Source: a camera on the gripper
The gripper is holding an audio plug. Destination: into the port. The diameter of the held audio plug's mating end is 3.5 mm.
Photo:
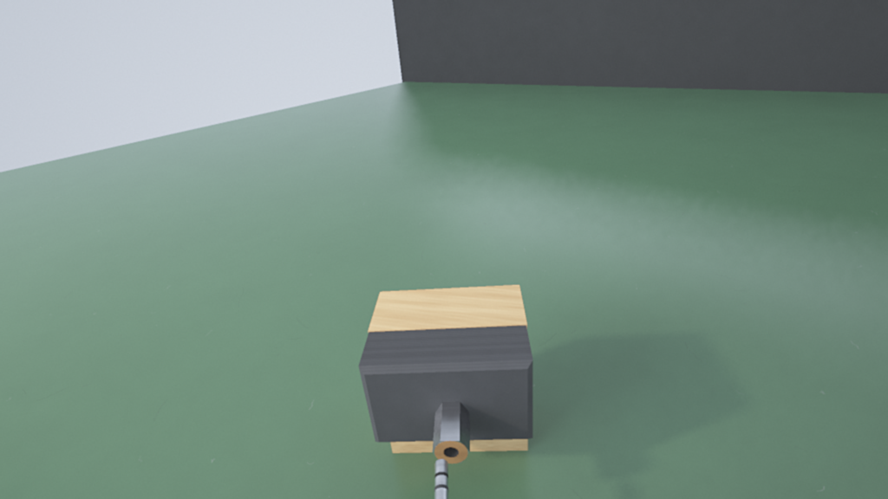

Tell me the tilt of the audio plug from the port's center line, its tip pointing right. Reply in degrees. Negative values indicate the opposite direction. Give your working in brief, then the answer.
Tip at [441, 461]
10 mm back along its center line: [441, 497]
If it were straight, that would be at [439, 497]
The difference has a component of 1.9 px right
At about 4.03 px/mm, that's 1.9 / 4.03 = 0.5 mm
Its tail end leans asin(0.5 / 10) = 3° that way, so its tip points left
So: -3
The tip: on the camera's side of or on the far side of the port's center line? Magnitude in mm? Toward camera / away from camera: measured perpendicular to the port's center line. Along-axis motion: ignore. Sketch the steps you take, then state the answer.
Tip at [441, 461], port at [451, 452]
Gap along the axis ≈ 3.3 mm
Pushed straight in, it lands at [442, 451]
Its miss has a component of 0.3 px towards the camera
Scale that way ≈ 2.48 px/mm
Offset = 0.3 / 2.48 = 0.1 mm
So: 0.1 mm to the camera's side
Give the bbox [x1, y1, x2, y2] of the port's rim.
[443, 447, 458, 457]
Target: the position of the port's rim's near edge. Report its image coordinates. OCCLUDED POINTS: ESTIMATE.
[451, 447]
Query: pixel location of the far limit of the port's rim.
[450, 457]
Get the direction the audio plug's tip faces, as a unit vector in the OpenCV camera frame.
[0.00, -0.45, 0.89]
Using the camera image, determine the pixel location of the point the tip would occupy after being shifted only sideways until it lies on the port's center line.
[450, 462]
